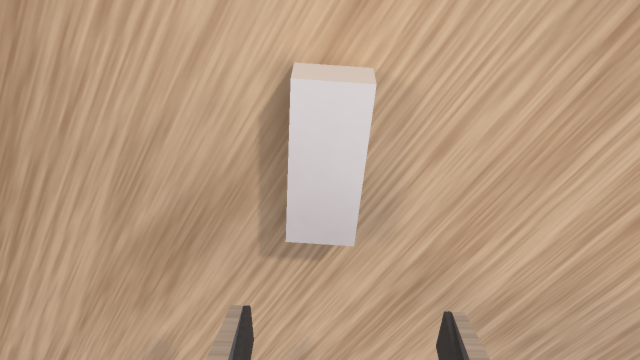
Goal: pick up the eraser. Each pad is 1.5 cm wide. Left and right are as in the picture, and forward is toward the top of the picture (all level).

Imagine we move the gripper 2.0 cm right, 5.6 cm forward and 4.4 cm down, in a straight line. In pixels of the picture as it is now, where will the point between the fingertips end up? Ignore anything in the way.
(417, 78)

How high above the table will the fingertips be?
0.3 cm

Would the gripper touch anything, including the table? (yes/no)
yes

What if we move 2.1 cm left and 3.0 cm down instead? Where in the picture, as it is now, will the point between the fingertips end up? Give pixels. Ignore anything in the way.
(282, 250)

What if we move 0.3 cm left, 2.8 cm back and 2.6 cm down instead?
(332, 316)

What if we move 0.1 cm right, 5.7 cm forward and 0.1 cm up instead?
(360, 147)

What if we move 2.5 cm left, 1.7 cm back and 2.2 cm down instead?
(270, 304)

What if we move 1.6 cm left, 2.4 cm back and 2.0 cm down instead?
(294, 323)
